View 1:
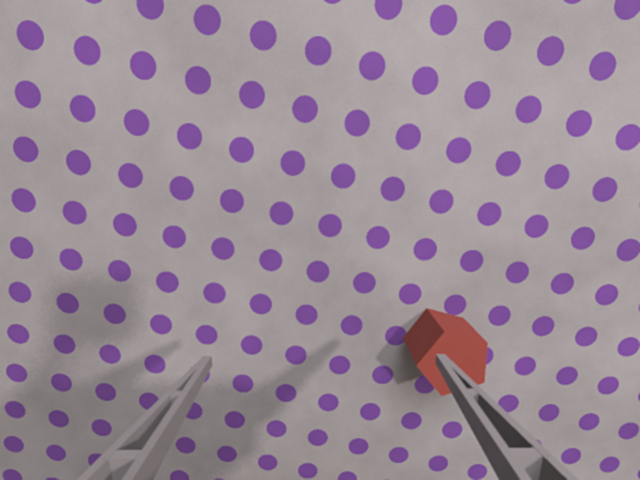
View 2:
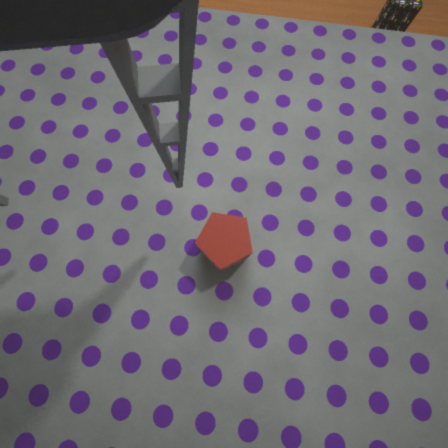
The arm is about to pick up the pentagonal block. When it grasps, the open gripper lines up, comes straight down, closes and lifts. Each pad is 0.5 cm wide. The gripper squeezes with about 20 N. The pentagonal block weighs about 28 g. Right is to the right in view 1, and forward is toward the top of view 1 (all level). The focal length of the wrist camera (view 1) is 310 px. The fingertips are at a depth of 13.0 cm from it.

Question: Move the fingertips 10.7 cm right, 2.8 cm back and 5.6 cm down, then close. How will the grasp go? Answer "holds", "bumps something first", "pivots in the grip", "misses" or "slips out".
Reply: bumps something first

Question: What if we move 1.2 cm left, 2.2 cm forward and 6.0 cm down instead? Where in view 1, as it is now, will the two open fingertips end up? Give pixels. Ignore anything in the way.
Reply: [223, 266] and [382, 264]

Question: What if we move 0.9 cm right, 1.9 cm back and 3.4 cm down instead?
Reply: [253, 354] and [426, 352]

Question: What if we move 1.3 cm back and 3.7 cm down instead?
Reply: [237, 340] and [409, 339]
